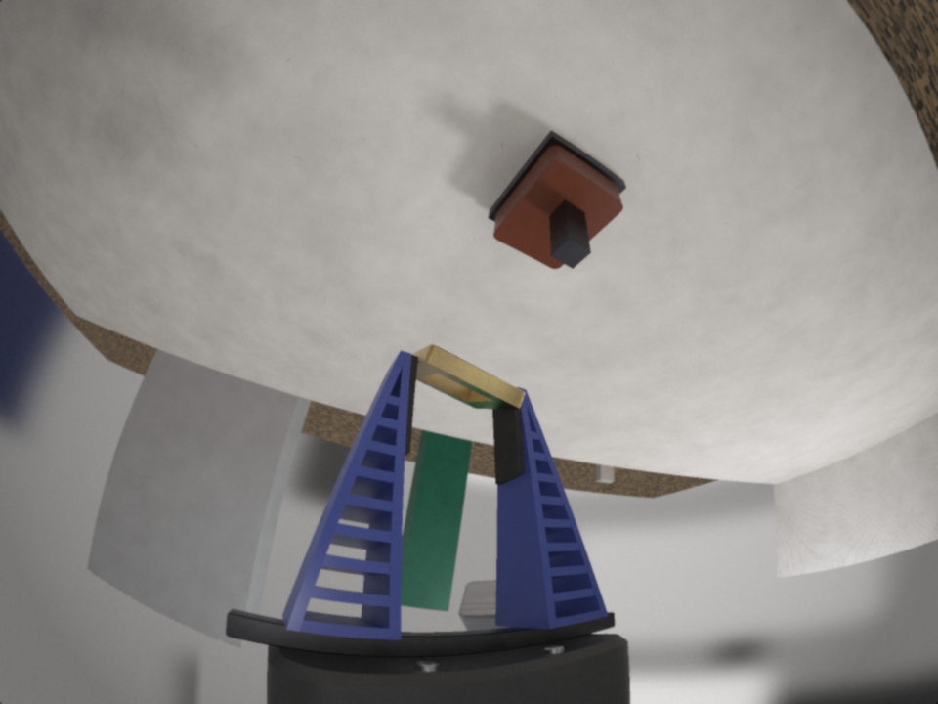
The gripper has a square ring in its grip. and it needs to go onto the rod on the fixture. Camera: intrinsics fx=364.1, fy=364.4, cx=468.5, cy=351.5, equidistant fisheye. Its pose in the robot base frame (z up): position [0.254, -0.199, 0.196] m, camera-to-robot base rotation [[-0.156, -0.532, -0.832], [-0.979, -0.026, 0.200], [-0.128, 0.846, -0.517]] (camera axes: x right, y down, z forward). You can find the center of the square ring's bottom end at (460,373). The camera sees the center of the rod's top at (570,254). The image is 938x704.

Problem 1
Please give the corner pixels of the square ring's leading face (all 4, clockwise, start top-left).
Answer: (404,357), (432,343), (527,392), (480,395)
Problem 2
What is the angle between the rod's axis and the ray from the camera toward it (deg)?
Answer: 43 deg
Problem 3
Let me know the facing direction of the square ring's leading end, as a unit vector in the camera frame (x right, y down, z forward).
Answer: [0.37, -0.88, 0.29]
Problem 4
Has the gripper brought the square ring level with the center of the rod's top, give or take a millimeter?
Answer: No
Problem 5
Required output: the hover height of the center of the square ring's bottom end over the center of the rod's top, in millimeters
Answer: 73.8 mm
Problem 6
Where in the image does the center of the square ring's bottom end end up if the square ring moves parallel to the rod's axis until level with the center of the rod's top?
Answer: (482,237)
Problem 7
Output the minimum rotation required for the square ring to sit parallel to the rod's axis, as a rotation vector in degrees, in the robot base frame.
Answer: [16, 10, 0]
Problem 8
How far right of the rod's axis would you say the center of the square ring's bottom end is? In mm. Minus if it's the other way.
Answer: -43.1
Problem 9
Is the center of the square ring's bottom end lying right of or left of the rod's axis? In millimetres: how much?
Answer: Left, 43.1 mm
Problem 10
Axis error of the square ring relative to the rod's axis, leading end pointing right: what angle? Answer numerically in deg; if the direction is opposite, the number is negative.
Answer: 15
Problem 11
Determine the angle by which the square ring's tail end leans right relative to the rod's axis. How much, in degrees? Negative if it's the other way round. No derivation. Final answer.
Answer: -15
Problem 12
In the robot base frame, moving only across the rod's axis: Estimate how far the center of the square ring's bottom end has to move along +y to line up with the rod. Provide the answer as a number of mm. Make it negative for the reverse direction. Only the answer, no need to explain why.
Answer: -42.5
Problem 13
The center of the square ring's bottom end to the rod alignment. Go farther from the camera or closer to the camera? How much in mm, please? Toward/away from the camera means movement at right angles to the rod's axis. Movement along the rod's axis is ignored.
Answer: Farther, 8.4 mm
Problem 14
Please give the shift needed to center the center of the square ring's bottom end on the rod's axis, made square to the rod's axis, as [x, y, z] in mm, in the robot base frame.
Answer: [-11.2, -42.5, 0.0]
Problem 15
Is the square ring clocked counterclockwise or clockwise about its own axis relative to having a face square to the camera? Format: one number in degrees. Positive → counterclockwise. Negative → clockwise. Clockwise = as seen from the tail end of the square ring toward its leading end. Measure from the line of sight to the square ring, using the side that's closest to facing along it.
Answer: -19
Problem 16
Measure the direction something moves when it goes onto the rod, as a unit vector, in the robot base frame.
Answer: [0.00, 0.00, -1.00]
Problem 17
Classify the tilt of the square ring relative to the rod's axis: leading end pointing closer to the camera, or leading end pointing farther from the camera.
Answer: Closer
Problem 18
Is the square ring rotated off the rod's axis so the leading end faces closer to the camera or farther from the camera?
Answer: Closer
